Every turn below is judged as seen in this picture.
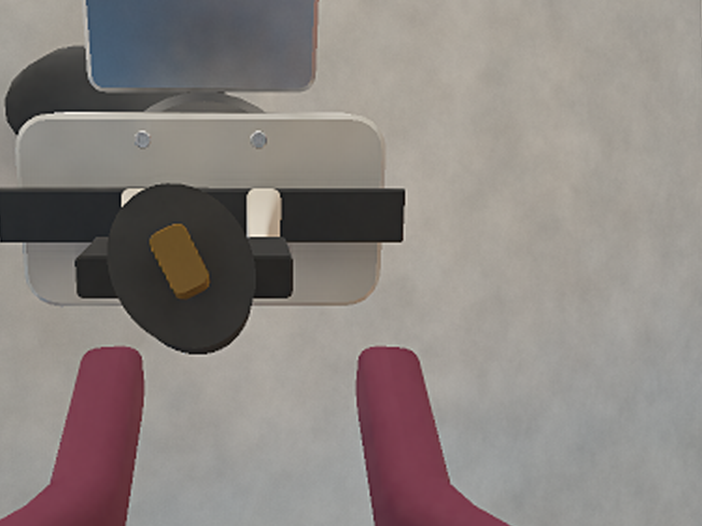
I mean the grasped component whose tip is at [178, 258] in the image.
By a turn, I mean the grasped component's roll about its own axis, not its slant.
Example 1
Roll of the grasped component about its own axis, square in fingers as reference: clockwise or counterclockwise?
Counterclockwise

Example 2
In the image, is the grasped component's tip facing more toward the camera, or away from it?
Toward
